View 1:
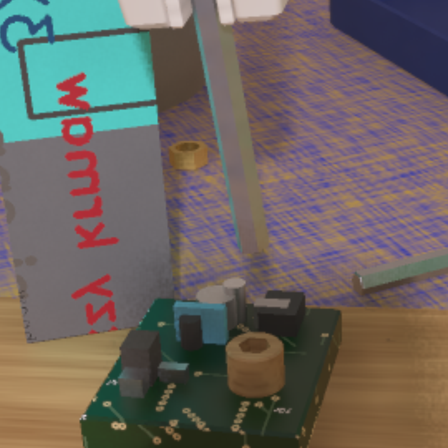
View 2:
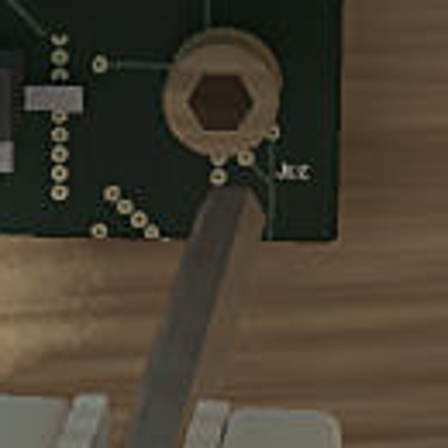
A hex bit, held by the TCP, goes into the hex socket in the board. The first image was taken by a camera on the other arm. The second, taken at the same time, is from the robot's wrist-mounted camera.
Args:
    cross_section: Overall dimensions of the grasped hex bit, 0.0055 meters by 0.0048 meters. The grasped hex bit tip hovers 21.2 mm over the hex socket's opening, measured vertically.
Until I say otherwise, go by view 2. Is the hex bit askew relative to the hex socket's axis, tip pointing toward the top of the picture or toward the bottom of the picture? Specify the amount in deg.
up, 7°

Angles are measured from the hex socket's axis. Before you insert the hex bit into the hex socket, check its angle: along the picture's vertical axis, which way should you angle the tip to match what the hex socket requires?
Down

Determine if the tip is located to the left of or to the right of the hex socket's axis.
right

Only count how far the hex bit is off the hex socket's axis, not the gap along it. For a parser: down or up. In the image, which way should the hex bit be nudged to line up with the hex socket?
up
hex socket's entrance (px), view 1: [254, 345]
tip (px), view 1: [254, 247]
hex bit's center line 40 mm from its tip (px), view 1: [211, 17]
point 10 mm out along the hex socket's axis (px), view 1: [251, 295]
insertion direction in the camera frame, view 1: [0.05, 0.89, 0.46]
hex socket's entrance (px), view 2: [220, 102]
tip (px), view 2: [232, 213]
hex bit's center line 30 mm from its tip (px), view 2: [178, 391]
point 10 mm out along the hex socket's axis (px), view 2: [215, 131]
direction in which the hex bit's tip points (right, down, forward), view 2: [0.04, -0.30, 0.95]
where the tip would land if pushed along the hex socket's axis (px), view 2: [242, 144]
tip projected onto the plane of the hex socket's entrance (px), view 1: [260, 357]

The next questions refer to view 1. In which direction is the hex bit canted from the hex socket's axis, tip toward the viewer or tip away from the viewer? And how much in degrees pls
away, 6°

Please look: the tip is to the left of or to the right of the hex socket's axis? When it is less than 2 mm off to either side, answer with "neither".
neither

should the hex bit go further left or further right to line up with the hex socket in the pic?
further left
